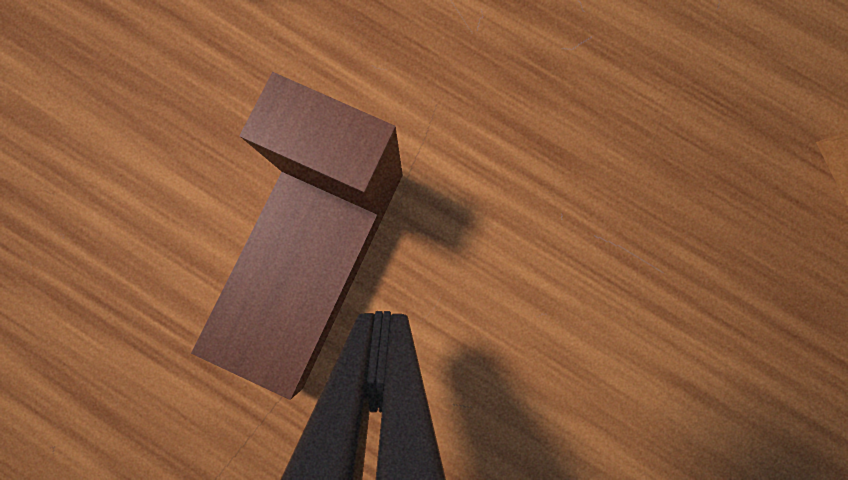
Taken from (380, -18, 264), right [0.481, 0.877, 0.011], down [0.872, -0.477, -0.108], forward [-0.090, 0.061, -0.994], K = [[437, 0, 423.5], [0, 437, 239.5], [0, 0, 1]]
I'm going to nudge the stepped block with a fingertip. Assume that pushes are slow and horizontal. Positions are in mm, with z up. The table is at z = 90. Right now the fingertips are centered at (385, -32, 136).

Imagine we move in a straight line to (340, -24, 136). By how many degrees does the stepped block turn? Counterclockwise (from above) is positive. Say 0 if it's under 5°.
12

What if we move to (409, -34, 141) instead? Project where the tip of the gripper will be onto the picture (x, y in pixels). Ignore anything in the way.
(419, 409)

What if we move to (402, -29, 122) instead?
(422, 365)
